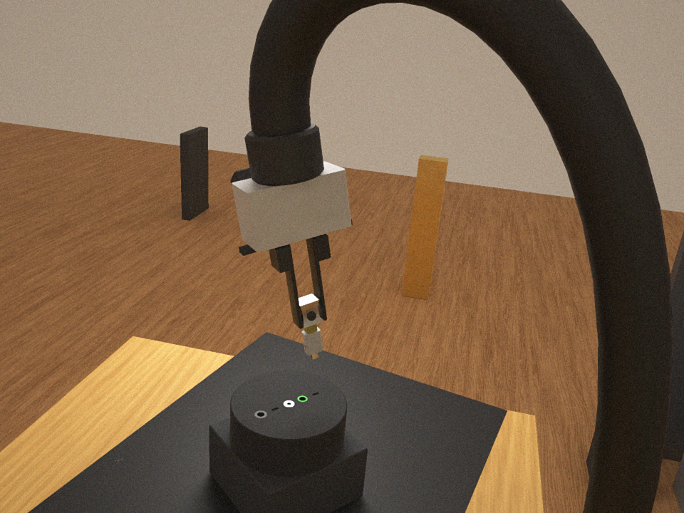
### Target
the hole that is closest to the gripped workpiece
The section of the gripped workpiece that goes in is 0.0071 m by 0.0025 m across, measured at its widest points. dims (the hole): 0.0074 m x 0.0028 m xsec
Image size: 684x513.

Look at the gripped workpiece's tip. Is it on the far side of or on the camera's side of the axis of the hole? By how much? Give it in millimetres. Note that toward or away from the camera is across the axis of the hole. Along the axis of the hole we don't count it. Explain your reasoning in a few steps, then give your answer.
Tip at [315, 357], hole at [315, 393]
Gap along the axis ≈ 43.0 mm
Pushed straight in, it lands at [312, 394]
Its miss has a component of 0.8 px towards the camera
Scale that way ≈ 0.58 px/mm
Offset = 0.8 / 0.58 = 1.4 mm
Answer: 1.4 mm to the camera's side

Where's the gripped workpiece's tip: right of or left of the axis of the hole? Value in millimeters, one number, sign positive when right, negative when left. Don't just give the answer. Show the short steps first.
Tip at [315, 357], hole at [315, 393]
Gap along the axis ≈ 43.0 mm
Pushed straight in, it lands at [312, 394]
Its miss has a component of 3.0 px left
Scale that way ≈ 0.99 px/mm
Offset = 3.0 / 0.99 = 3.0 mm
Answer: -3.0

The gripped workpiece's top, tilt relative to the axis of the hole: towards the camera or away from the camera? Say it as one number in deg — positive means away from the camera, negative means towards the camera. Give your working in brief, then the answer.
Tip at [315, 357]
50 mm back along its center line: [308, 313]
If it were straight, that would be at [318, 312]
The difference has a component of 0.1 px towards the camera
At about 0.49 px/mm, that's 0.1 / 0.49 = 0.2 mm
Its top leans asin(0.2 / 50) = 0° that way
Answer: 0
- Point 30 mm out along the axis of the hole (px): [317, 368]
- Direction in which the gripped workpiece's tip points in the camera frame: [0.11, 0.92, 0.38]
